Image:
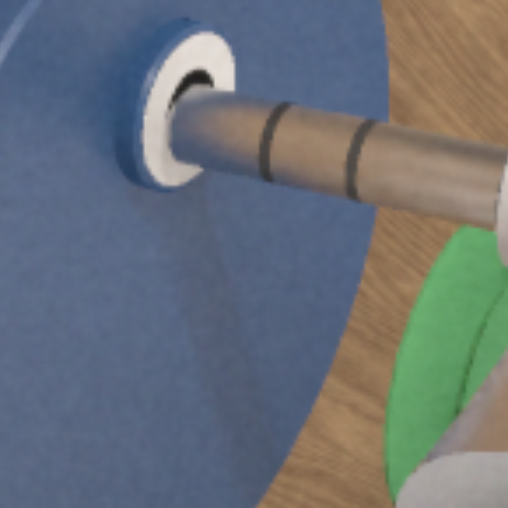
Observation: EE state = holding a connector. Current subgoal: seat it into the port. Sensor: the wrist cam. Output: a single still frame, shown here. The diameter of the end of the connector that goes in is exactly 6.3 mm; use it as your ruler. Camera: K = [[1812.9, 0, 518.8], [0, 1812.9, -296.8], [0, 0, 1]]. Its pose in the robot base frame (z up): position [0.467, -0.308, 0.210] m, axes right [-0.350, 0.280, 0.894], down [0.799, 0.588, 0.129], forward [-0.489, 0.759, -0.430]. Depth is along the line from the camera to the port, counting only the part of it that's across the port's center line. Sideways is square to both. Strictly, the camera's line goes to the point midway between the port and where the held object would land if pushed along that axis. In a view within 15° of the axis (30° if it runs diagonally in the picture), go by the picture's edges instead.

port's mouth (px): [190, 108]
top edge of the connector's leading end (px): [187, 94]
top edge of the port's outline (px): [202, 68]
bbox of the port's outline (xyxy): [165, 68, 214, 149]
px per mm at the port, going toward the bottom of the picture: 12.5
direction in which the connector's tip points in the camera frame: [-0.93, -0.10, 0.35]
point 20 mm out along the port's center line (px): [400, 166]
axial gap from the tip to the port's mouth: 0.4 mm
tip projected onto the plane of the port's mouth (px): [176, 120]
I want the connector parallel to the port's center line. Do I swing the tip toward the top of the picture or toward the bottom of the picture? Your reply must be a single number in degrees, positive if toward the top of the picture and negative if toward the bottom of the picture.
3
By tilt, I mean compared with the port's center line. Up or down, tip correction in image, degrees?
Up 3°
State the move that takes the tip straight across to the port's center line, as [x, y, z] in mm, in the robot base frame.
[-1.6, 1.1, 0.0]
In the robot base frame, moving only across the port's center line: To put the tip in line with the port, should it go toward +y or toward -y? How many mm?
+y, 1.1 mm
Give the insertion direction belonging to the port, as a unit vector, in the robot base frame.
[0.00, 0.00, -1.00]
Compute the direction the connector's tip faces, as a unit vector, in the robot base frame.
[0.08, -0.06, -1.00]
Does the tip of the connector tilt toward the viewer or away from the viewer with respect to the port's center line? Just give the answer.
toward
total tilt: 5°
